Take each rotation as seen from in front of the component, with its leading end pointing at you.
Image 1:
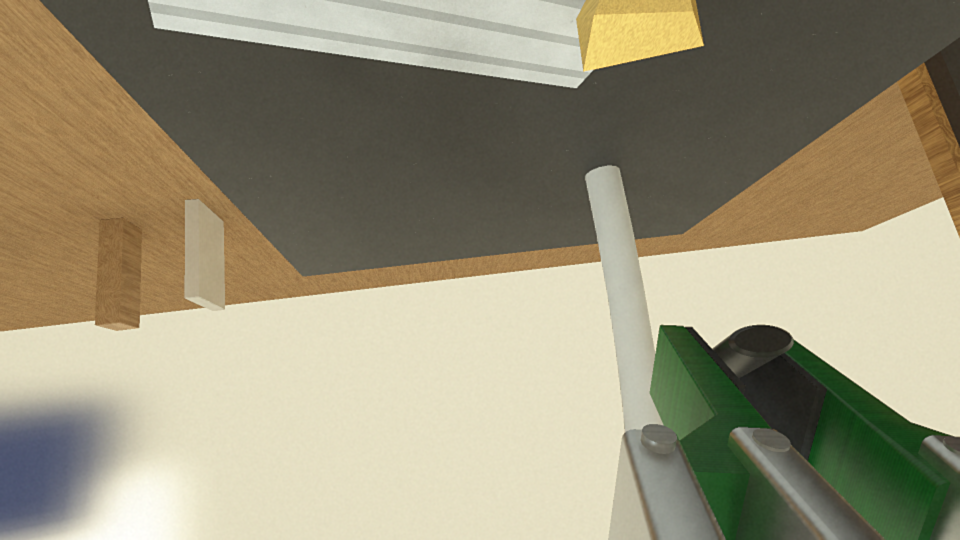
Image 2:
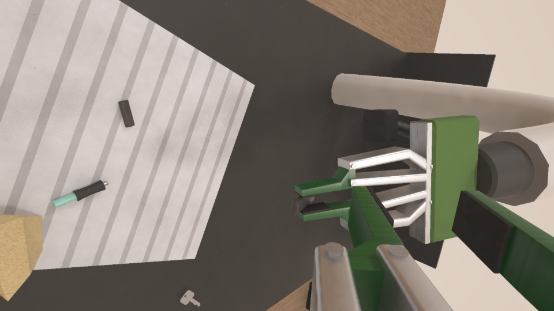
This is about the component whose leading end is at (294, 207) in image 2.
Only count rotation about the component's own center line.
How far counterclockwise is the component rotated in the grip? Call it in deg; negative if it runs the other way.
-8
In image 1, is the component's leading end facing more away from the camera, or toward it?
Away
